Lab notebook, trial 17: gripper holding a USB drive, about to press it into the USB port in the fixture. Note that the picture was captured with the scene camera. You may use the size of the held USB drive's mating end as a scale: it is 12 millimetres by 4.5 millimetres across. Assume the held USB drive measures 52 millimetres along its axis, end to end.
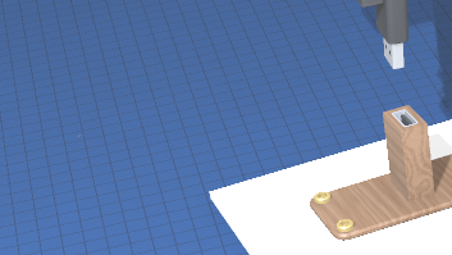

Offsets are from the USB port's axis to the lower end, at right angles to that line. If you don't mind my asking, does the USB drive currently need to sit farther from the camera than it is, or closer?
closer
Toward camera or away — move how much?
4 mm toward the camera.
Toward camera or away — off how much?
4 mm away from the camera.
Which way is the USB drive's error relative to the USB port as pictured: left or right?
Left
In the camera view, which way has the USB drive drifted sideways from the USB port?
To the left
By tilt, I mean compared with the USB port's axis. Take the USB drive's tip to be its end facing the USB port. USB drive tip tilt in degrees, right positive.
-3
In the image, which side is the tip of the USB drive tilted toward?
Left
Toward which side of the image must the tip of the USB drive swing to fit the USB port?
Right
